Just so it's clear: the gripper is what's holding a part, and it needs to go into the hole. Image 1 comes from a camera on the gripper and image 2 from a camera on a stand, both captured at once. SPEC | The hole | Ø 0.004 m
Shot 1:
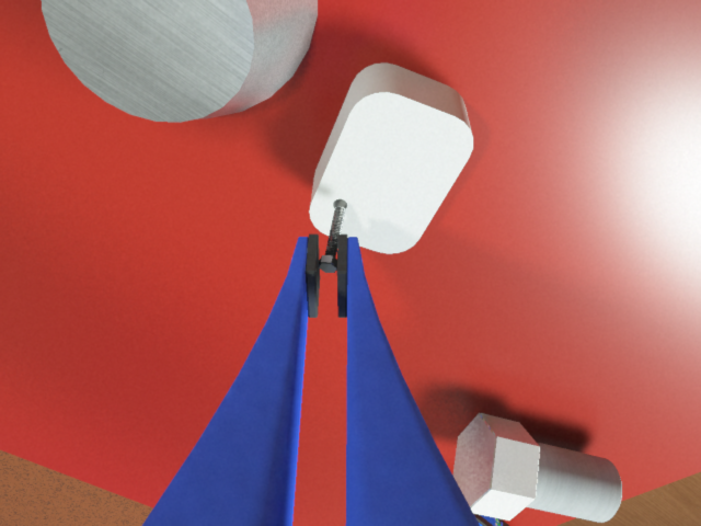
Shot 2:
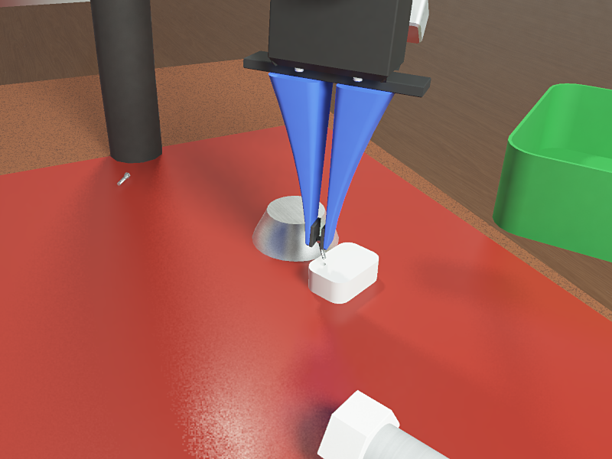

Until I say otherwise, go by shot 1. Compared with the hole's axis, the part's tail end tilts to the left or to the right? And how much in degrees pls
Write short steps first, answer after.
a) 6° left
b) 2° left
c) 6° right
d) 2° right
Tip at x=340, y=209
10 mm back along its center line: x=333, y=239
If it were straight, that would be at x=338, y=232
The difference has a component of 4.2 px to the left
At about 3.91 px/mm, that's 4.2 / 3.91 = 1.1 mm
Its tail end leans asin(1.1 / 10) = 6° that way, so its tip points to the right
Answer: a
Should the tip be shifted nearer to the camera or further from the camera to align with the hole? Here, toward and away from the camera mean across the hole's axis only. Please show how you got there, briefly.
Shot 1: tip at x=340, y=209, hole at x=340, y=205
Shot 2: tip at x=324, y=257, hole at x=323, y=264
Let g be the gap along the axis, d the offset away from shot 1's camera, and s the offset to the right in shot 1
s ≈ 0.1 mm
In shot 1 it looks 1.1 mm out along the axis: 0.59 g + 0.81 d = 1.1
In shot 2 it looks 4.1 mm out along the axis: 0.83 g - 0.52 d - 0.2 s = 4.1
Solving: g = 4.0 mm, d = -1.6 mm
Answer: Further
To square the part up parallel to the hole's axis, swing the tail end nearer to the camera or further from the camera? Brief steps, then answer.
Tip at x=340, y=209
10 mm back along its center line: x=333, y=239
If it were straight, that would be at x=338, y=232
The difference has a component of 8.3 px further from the camera
At about 3.02 px/mm, that's 8.3 / 3.02 = 2.7 mm
Its tail end leans asin(2.7 / 10) = 16° that way, so its tip points nearer to the camera
Answer: Nearer
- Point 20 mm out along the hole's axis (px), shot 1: x=336, y=252
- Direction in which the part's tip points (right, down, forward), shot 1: [0.16, -0.83, 0.53]
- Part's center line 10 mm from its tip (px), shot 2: x=321, y=247
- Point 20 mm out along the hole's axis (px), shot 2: x=324, y=238
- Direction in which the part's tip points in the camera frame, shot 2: [0.19, 0.72, 0.67]
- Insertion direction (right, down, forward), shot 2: [-0.02, 0.86, 0.52]
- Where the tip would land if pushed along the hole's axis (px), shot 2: x=324, y=262
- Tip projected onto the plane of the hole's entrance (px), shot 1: x=340, y=200
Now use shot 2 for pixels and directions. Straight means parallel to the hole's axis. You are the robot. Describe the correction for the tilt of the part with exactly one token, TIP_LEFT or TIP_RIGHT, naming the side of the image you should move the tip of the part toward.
TIP_LEFT
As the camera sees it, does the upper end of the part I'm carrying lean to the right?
No
